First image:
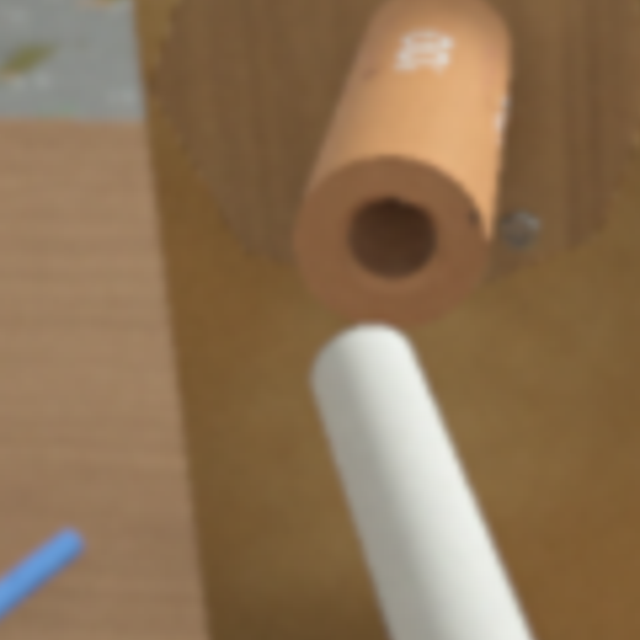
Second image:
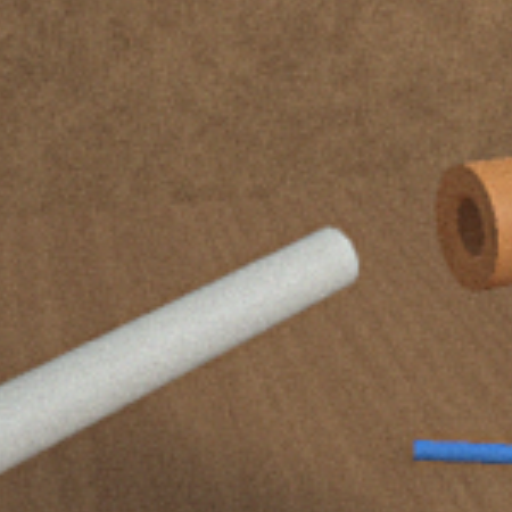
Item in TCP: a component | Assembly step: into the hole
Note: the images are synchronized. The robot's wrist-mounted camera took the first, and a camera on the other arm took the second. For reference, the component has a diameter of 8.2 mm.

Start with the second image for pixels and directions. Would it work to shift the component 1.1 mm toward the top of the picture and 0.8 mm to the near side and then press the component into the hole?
Not yet. Tilt the component's back end 14.5 degrees toward the top of the picture and 14.7 degrees to the far side, pivoting on its tip. Then make that move, and guide it straight in.
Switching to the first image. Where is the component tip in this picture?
(362, 370)
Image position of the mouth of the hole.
(391, 243)
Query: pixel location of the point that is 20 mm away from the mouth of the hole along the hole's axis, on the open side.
(363, 358)
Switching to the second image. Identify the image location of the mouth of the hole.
(465, 227)
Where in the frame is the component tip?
(336, 256)
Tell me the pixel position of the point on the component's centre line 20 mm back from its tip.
(215, 318)
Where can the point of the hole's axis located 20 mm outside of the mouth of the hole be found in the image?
(334, 248)
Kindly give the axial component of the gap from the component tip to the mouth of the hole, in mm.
19.5
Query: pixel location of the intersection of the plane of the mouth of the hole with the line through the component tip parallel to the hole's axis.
(464, 235)
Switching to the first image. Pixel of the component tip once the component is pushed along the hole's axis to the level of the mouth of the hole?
(389, 256)
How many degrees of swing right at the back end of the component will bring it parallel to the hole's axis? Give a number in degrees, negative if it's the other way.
-20.5
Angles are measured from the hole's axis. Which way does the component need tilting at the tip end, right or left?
Right
